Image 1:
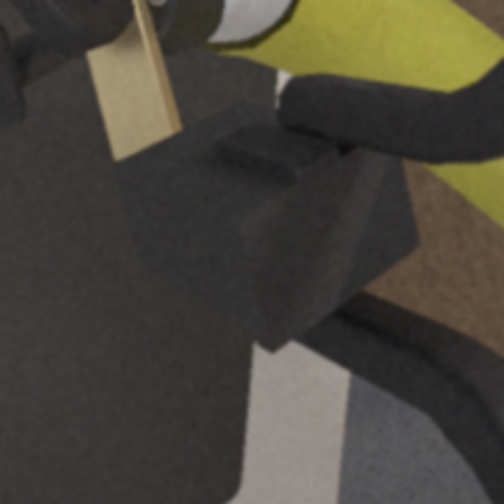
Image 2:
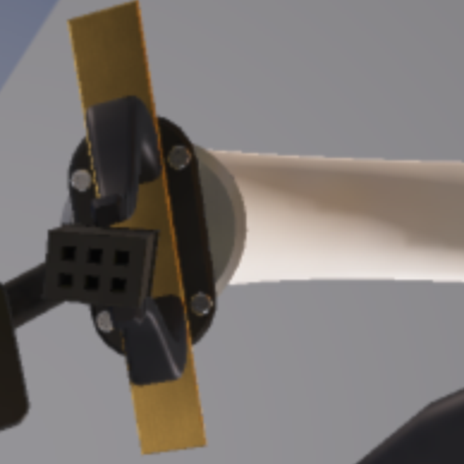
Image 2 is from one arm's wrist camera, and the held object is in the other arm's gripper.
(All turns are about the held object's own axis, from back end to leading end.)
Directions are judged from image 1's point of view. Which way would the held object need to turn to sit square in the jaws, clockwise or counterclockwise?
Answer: Clockwise
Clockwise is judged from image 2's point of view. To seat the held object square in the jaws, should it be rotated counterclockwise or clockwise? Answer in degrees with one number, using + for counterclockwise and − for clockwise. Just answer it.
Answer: 16
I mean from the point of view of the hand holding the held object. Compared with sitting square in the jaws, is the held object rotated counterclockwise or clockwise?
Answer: Counterclockwise
